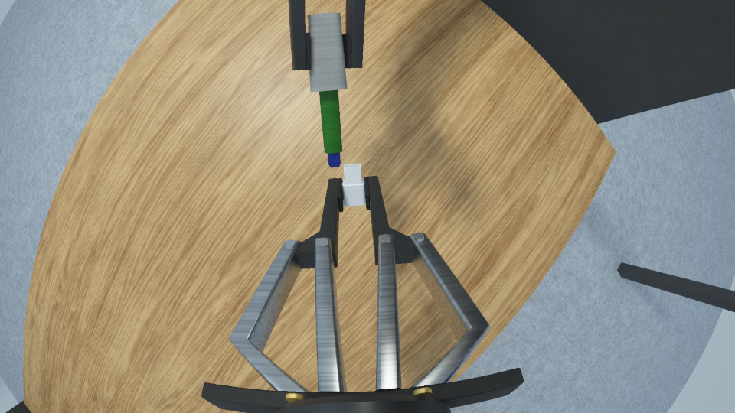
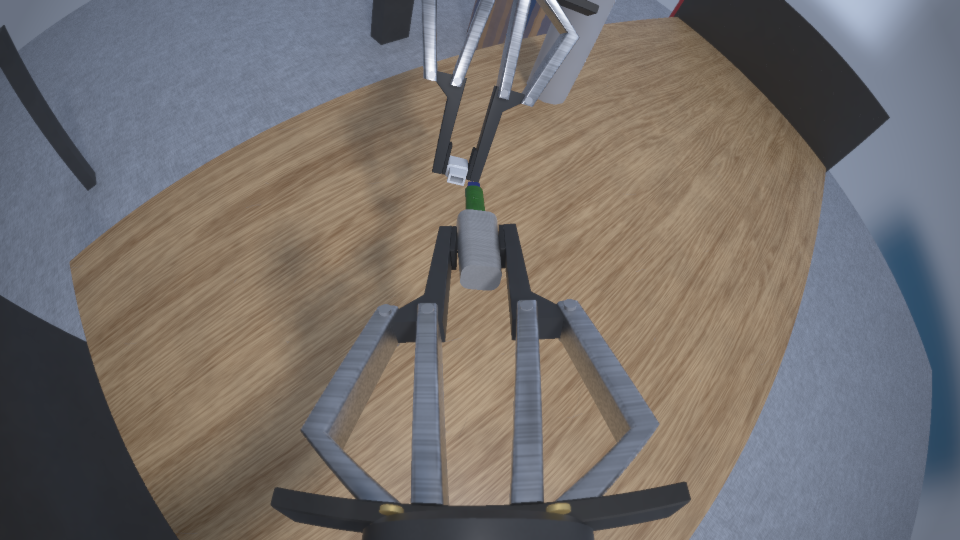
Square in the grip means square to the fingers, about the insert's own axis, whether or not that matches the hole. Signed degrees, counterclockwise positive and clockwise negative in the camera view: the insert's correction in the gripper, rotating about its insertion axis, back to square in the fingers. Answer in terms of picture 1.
11°
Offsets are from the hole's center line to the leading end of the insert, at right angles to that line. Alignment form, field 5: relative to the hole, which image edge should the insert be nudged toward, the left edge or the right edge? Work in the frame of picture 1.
Right edge
